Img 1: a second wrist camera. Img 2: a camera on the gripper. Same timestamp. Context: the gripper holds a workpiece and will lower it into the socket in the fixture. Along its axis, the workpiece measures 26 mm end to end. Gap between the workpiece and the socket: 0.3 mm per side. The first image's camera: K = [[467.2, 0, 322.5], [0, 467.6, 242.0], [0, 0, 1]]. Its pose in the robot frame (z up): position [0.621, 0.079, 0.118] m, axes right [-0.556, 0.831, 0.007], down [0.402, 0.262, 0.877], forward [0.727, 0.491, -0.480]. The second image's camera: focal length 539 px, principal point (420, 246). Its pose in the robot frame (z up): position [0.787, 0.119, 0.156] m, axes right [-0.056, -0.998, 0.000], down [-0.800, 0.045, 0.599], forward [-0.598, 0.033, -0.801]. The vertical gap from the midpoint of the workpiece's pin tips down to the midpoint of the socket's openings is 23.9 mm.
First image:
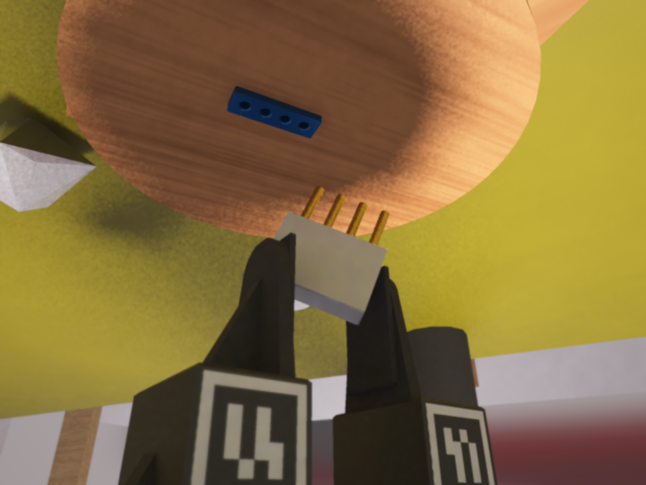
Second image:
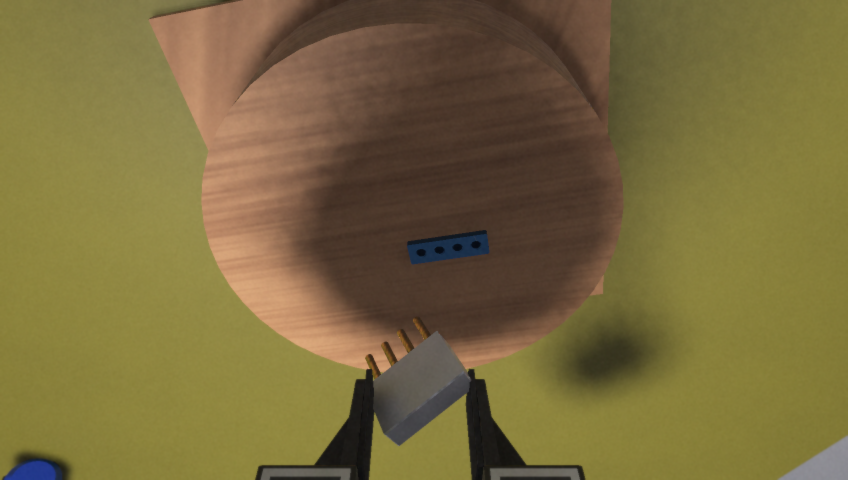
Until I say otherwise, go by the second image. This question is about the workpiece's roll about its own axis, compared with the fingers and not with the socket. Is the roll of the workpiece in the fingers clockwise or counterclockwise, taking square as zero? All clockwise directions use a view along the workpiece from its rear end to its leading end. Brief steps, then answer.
Across its leading end, its midline runs from (366, 359) to (419, 317)
Square in the fingers, that would run from (360, 346) to (424, 331)
So it's rolled about 33° counterclockwise
=> Counterclockwise
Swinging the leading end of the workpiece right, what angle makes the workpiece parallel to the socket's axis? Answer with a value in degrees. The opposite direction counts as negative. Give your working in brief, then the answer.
Leading end at (392, 338)
20 mm back along its center line: (421, 392)
If it were straight, that would be at (389, 405)
The difference has a component of 32.6 px right
At about 4.52 px/mm, that's 32.6 / 4.52 = 7.2 mm
Its rear end leans asin(7.2 / 20) = 21° that way, so its leading end points left
=> 21
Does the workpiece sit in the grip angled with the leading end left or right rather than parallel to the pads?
Left
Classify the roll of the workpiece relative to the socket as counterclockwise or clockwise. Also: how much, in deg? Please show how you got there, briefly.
Across its leading end, its midline runs from (366, 359) to (419, 317)
Matched to the socket, that would run from (361, 351) to (423, 325)
So it's rolled about 21° counterclockwise
=> Counterclockwise, 21 degrees
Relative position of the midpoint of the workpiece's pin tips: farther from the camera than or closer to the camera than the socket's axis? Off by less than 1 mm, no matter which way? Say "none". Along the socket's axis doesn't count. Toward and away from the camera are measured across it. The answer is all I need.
Farther
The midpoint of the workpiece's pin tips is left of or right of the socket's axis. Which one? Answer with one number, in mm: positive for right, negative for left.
-14.7
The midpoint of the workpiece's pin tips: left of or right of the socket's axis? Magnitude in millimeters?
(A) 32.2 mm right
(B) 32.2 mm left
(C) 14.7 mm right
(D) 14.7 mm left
D
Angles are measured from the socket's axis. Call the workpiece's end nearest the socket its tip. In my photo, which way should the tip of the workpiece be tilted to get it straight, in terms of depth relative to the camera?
Toward the camera
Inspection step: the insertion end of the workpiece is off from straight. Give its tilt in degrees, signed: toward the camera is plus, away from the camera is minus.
-8°
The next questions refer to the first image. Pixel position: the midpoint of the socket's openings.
(275, 116)
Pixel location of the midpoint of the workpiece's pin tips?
(352, 201)
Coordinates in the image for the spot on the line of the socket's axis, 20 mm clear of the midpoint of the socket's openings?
(271, 184)
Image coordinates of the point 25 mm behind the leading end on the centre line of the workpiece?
(309, 295)
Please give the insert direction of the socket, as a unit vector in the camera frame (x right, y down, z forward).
[-0.01, -0.88, 0.48]
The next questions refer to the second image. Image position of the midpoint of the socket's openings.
(448, 249)
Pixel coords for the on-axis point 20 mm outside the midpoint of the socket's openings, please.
(451, 298)
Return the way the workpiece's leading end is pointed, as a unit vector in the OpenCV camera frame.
[-0.36, -0.45, 0.82]
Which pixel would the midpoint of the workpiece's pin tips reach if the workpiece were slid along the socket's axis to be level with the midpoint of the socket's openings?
(396, 277)
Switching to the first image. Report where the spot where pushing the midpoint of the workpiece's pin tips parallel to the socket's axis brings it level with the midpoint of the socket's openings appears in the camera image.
(348, 118)
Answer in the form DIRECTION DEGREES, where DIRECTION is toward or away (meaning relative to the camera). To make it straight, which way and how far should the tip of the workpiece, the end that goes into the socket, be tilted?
toward 7
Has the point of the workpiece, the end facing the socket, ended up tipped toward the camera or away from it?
Away from it
